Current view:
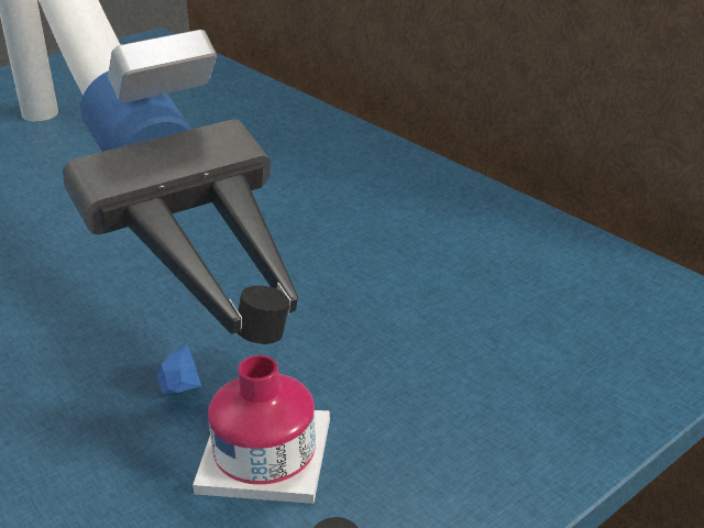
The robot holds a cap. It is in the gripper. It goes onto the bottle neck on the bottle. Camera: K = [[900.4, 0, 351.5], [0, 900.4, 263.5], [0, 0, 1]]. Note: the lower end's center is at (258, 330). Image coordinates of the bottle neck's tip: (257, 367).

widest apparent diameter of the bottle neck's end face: 38 px
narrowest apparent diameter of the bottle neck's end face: 24 px
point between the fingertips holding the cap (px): (265, 316)
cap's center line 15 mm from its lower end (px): (262, 311)
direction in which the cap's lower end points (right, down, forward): [-0.21, 0.87, 0.44]
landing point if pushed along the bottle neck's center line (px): (262, 371)
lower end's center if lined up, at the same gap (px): (254, 326)
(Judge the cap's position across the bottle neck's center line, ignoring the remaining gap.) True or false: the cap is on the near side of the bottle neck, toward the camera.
True
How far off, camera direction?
5.2 mm too close to the camera.
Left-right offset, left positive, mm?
-2.6 mm
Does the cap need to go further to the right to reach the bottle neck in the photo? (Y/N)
N
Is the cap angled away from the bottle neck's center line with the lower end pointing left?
yes
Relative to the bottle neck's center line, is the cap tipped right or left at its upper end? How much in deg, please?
13 degrees right
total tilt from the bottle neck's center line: 14 degrees
